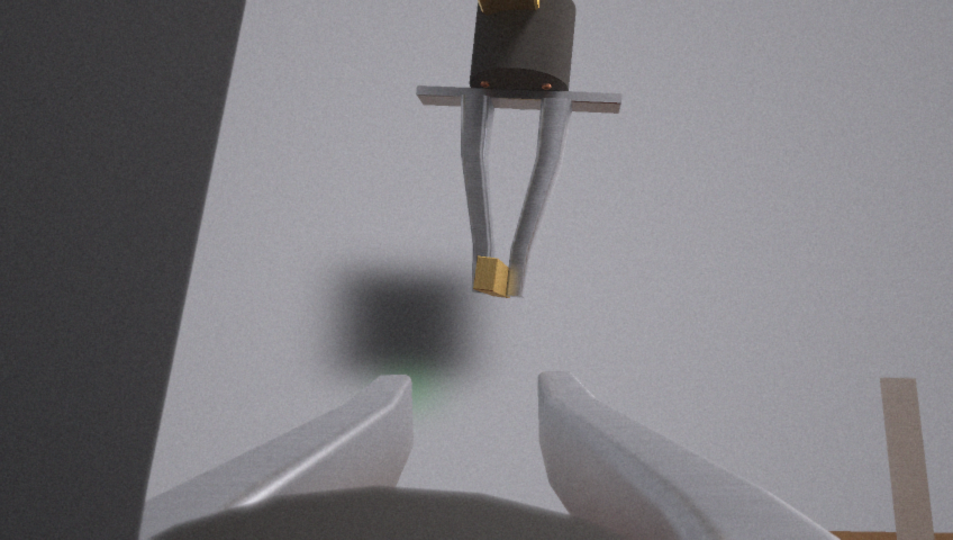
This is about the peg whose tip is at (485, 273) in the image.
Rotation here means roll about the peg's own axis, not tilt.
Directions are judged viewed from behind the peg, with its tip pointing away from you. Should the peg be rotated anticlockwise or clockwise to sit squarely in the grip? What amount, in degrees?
2° clockwise
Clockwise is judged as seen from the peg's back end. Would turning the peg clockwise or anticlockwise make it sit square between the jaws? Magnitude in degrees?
2° clockwise
